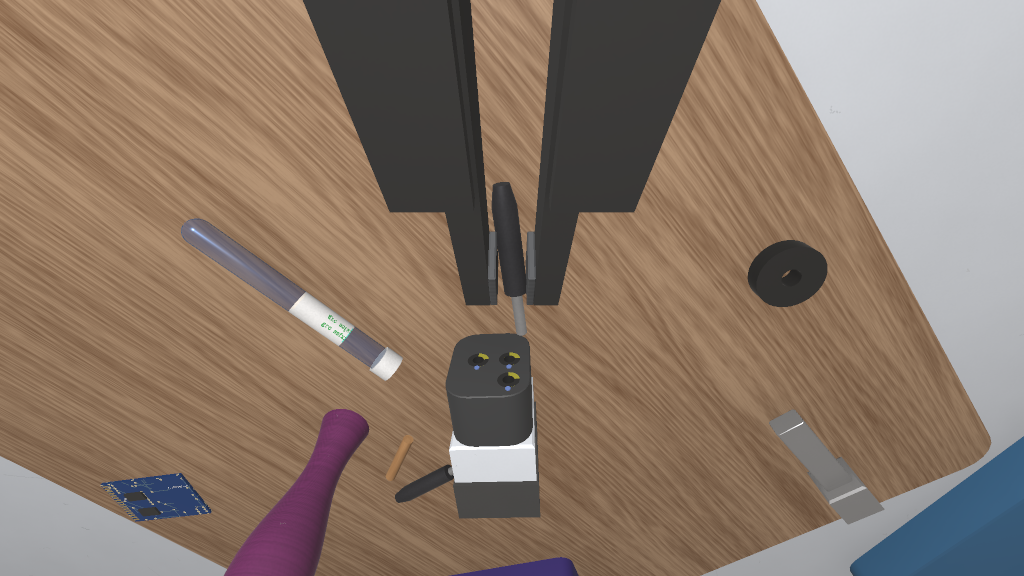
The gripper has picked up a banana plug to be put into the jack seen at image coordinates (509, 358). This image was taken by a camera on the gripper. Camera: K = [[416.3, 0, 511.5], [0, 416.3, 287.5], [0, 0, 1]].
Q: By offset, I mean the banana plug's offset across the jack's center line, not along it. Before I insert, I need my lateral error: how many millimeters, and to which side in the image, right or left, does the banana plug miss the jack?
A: 5.4 mm, right
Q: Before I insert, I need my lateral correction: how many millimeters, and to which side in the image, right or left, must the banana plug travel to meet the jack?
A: 5.4 mm, left
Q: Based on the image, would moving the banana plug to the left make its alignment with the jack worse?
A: No
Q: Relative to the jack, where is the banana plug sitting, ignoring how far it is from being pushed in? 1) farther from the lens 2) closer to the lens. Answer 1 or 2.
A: 2
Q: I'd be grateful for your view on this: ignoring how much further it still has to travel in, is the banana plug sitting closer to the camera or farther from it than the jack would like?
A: closer
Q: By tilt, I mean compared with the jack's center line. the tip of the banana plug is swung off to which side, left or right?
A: right
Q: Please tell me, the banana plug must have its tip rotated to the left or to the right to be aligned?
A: To the left.
